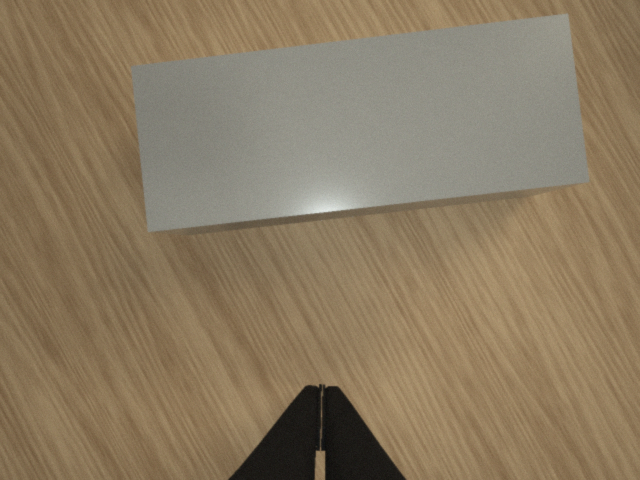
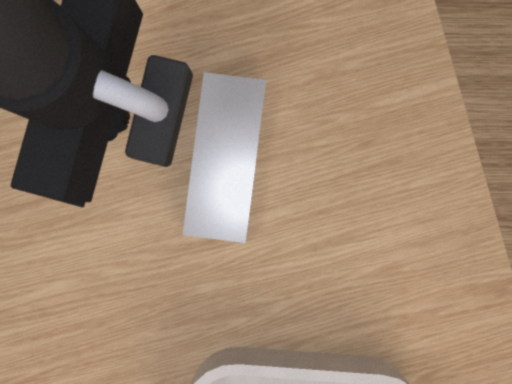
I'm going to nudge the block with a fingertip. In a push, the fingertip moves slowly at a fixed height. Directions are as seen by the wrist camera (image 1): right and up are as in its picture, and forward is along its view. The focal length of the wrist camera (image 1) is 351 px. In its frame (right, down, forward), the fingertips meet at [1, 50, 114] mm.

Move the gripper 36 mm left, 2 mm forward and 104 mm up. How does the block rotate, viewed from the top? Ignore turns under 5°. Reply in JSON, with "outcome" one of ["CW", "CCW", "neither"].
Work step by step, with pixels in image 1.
The push goes from [322, 393] to [213, 77].
In image 1, it goes mostly up.
The center of mass is at [353, 139]. Projected to the push's height, it's at [351, 144].
The push's line passes left of the center of mass.
Pushing up, left of the center of mass, turns it clockwise.
Answer: {"outcome": "CW"}

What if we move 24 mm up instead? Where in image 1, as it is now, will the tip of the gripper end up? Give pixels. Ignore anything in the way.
[322, 320]
